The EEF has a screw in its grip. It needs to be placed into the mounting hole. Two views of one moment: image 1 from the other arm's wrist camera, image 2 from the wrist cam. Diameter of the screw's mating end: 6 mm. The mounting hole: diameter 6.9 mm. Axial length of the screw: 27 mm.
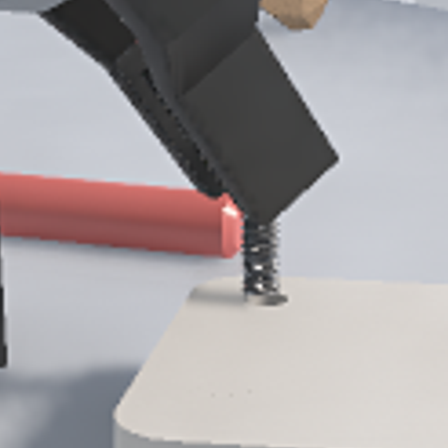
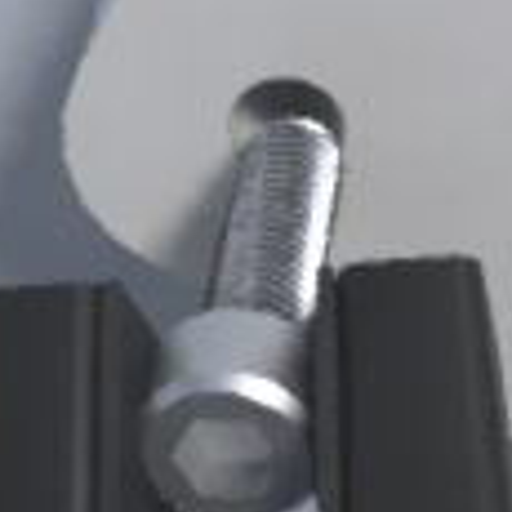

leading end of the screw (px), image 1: [260, 291]
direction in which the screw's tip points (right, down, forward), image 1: [0.02, 0.93, 0.36]
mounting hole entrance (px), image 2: [286, 130]
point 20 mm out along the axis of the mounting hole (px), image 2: [252, 330]
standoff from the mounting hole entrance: 1.5 mm
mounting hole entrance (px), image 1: [265, 299]
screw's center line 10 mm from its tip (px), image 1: [260, 228]
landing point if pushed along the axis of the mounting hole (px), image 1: [260, 300]
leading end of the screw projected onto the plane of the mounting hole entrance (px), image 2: [296, 146]
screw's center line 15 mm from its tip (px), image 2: [260, 309]
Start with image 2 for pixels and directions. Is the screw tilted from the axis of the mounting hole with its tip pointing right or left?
right
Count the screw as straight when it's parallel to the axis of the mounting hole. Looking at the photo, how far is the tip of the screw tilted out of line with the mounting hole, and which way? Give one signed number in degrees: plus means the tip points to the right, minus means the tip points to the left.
2°
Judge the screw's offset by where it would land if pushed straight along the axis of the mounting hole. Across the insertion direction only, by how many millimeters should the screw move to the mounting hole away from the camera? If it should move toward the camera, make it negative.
-1.0 mm
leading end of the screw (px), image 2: [294, 160]
